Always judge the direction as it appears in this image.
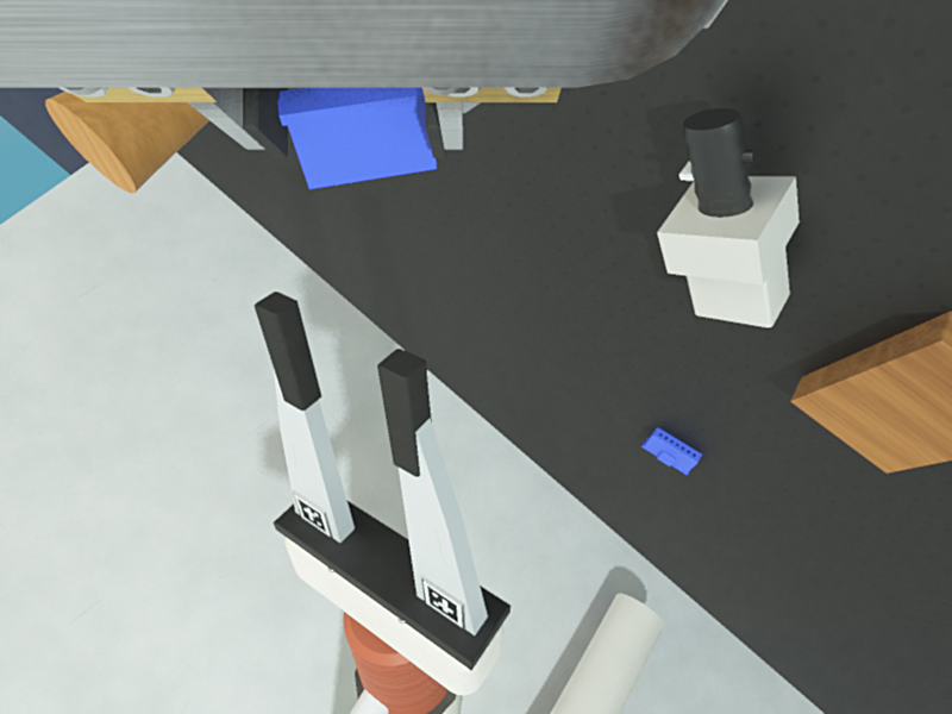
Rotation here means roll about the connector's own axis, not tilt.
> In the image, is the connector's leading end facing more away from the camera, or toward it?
Away
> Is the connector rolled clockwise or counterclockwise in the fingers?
Counterclockwise
